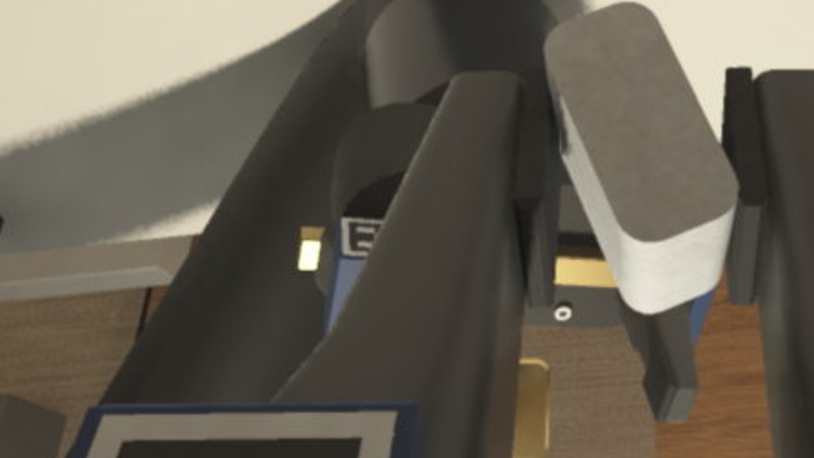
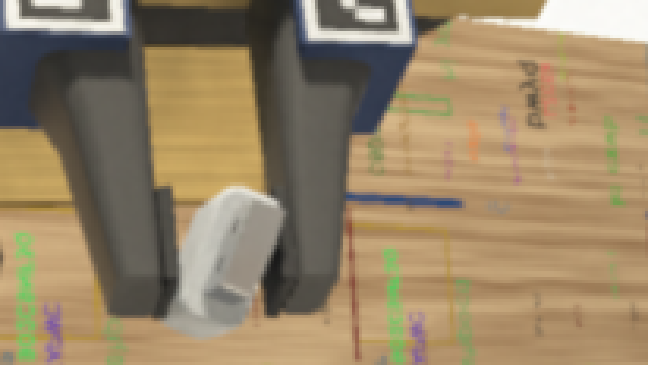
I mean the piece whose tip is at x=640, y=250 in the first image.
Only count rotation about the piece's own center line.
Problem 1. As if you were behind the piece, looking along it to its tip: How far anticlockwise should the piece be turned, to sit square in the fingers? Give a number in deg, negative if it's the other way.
-22
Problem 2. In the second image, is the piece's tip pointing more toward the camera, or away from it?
toward
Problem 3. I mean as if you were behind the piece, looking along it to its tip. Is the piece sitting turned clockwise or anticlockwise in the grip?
anticlockwise
